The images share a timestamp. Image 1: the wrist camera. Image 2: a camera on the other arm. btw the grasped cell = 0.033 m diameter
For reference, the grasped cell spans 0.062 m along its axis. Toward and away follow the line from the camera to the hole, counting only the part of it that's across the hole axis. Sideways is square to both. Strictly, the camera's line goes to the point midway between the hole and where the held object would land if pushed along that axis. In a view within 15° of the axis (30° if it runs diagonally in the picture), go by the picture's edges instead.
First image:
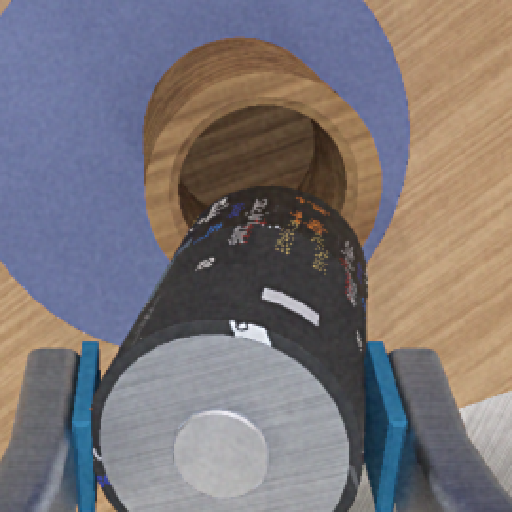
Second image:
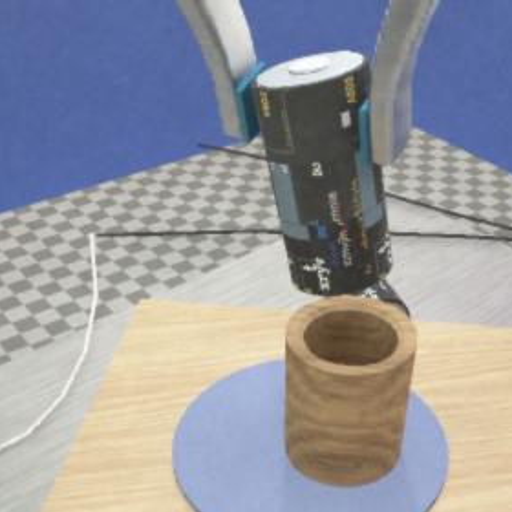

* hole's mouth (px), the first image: (263, 191)
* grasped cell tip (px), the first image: (271, 276)
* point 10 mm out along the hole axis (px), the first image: (270, 205)
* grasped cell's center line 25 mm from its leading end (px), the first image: (255, 332)
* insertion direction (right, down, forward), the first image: [-0.03, -0.32, 0.95]
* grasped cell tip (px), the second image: (341, 271)
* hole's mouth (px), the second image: (351, 332)
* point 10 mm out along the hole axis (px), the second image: (353, 309)
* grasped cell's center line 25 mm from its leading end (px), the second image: (329, 196)
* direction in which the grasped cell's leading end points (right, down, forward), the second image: [0.19, 0.76, 0.62]
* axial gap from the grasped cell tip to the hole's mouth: 28.3 mm
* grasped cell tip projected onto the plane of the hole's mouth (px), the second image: (337, 342)
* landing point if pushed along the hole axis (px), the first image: (253, 227)
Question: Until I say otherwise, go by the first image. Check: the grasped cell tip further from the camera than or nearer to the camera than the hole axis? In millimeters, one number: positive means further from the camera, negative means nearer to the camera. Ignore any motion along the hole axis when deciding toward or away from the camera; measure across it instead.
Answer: 6.2
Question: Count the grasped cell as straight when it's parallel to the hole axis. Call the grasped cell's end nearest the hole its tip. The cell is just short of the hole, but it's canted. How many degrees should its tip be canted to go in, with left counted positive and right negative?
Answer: +12°
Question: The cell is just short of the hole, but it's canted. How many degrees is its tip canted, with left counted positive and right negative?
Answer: -12°
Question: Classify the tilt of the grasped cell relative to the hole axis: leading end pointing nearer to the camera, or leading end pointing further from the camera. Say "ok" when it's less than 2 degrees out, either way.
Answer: further
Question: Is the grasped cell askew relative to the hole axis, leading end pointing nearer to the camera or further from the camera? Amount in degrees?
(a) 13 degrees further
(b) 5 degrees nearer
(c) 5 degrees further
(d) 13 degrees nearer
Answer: c
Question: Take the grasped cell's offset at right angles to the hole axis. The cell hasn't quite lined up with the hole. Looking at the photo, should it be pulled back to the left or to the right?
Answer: It should be pulled back to the right.
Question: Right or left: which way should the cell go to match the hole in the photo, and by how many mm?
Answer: Right, 4.7 mm
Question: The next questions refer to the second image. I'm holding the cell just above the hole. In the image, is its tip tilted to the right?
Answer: Yes
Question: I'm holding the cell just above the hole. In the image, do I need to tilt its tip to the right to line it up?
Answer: No
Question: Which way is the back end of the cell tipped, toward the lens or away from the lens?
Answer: Away from the lens
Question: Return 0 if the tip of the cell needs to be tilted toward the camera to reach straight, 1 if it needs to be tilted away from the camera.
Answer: 1
